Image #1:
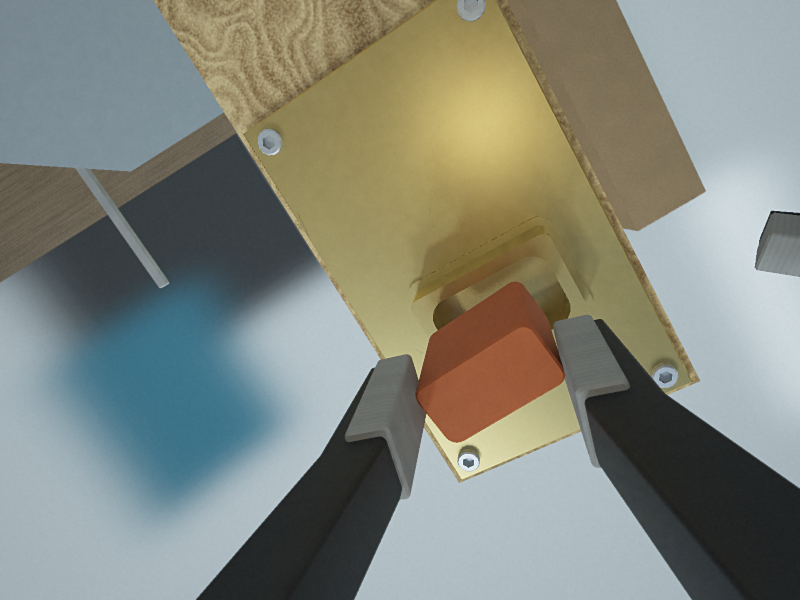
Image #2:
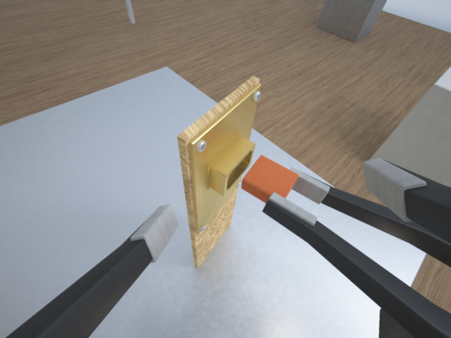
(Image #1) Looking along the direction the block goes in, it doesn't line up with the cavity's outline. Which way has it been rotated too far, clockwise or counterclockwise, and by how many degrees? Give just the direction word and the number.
counterclockwise 7
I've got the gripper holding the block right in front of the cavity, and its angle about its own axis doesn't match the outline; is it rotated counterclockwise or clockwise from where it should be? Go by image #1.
It's rotated 7° counterclockwise from where it should be.
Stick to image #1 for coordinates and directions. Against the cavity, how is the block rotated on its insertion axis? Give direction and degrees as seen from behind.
Anticlockwise 7°
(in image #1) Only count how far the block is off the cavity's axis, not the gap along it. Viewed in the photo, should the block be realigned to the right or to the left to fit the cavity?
Right
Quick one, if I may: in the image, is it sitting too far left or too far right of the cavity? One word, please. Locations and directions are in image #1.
left
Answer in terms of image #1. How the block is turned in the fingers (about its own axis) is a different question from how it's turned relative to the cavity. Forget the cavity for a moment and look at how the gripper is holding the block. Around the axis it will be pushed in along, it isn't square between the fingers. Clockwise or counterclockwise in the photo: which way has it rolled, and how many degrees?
counterclockwise, 21 degrees
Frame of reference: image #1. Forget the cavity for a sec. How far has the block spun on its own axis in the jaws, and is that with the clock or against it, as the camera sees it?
21 degrees against the clock
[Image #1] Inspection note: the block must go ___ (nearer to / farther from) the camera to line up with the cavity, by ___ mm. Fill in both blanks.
Nearer to, 2 mm
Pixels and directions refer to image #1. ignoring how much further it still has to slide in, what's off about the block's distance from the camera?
it's too far
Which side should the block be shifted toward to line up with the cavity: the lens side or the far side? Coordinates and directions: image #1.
the lens side
